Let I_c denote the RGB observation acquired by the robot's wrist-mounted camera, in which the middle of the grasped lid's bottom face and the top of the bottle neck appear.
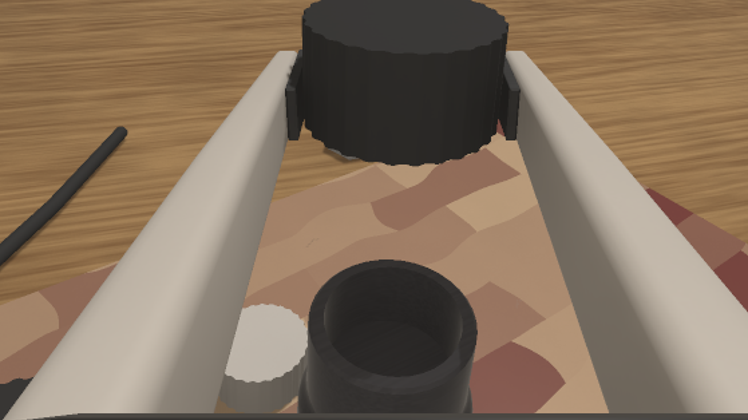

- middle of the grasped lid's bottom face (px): (400, 115)
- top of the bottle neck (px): (393, 316)
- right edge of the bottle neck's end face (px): (474, 325)
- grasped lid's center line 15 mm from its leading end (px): (403, 58)
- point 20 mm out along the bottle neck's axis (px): (399, 250)
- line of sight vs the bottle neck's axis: 44 degrees
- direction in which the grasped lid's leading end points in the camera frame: [-0.04, 0.93, 0.36]
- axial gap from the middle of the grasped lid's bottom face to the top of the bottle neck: 42 mm
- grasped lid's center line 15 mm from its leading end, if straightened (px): (405, 59)
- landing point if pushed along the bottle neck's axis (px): (388, 250)
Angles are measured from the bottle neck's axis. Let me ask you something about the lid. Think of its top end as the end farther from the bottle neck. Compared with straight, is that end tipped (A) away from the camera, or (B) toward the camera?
A
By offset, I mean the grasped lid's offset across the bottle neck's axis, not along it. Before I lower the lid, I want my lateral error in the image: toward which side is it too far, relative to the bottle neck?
The left.
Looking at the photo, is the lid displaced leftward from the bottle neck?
Yes
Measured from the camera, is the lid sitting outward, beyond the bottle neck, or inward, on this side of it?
Outward
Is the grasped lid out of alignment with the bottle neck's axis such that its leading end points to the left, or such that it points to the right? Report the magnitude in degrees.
2 degrees right
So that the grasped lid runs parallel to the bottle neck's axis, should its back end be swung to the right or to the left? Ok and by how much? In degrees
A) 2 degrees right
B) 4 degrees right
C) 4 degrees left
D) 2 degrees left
A
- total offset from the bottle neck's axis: 23 mm
